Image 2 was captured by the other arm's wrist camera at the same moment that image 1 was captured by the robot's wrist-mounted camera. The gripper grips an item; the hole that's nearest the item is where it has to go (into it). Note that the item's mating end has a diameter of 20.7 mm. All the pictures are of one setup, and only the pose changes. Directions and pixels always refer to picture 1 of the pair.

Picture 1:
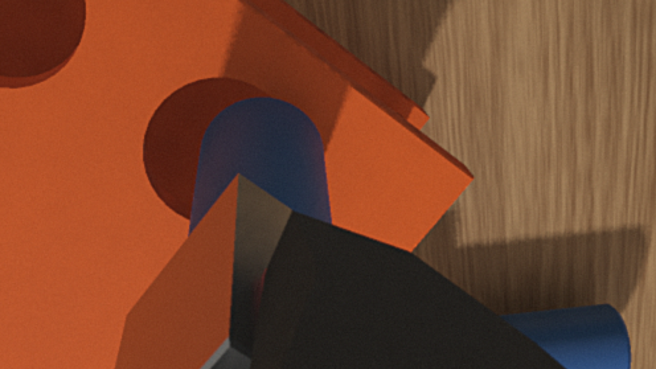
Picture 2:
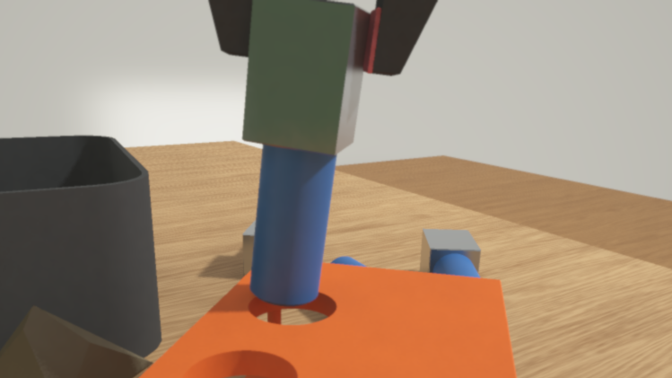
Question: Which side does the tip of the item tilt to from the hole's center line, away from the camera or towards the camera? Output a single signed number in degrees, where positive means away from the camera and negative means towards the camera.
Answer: -4.7

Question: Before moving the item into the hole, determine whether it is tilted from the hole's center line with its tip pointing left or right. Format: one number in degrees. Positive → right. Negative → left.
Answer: 4.5

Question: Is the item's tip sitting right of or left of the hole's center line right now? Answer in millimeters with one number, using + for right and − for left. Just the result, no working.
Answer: 7

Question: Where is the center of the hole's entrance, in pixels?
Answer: (219, 154)

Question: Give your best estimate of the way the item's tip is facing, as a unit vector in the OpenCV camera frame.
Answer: [0.00, -0.57, 0.82]

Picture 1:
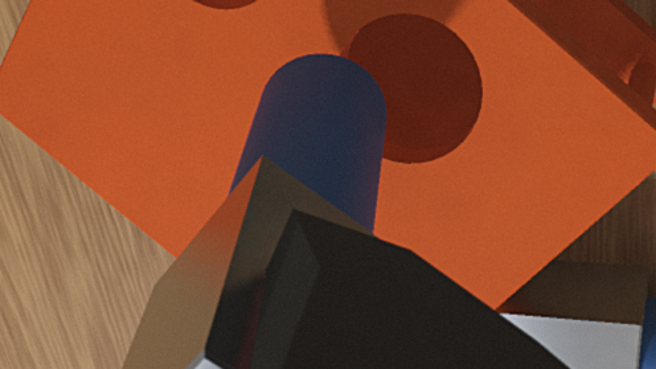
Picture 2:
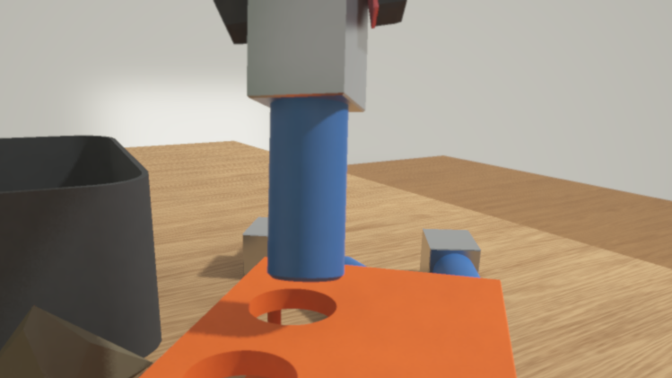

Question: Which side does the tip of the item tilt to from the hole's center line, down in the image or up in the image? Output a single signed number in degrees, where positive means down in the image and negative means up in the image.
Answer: -5.3

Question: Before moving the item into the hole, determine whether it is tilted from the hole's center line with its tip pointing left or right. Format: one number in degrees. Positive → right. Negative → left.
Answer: -13.0

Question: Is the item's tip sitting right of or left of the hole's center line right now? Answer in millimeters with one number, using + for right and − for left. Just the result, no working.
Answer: -10

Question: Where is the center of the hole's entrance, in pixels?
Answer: (405, 91)

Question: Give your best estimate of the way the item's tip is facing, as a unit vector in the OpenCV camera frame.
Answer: [0.14, -0.65, 0.75]

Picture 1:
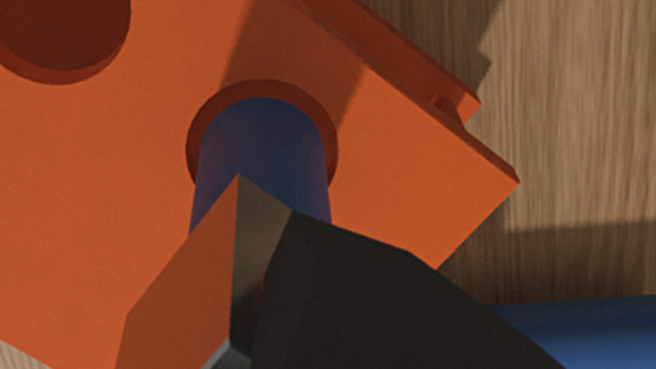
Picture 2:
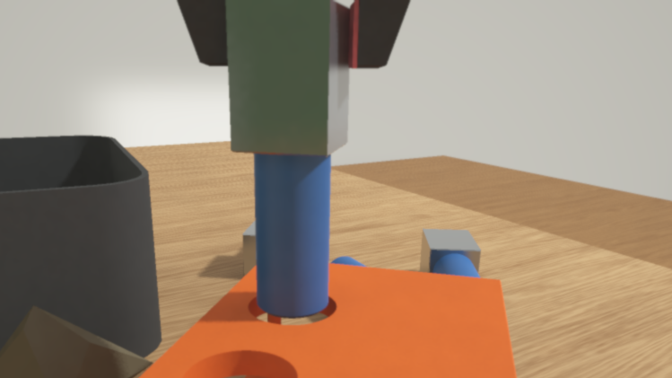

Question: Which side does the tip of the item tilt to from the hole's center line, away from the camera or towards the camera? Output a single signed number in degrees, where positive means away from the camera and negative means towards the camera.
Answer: 0.0

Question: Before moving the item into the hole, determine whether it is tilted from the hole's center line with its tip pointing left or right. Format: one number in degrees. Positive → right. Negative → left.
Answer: 0.0

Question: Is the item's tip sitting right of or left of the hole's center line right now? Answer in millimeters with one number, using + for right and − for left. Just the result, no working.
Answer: 0

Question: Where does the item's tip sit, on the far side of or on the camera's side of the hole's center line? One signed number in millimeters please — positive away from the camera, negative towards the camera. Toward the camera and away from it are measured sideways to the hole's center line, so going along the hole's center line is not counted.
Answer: 0

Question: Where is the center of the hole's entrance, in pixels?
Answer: (262, 154)

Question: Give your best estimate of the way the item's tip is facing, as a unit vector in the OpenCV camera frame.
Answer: [0.00, -0.57, 0.82]
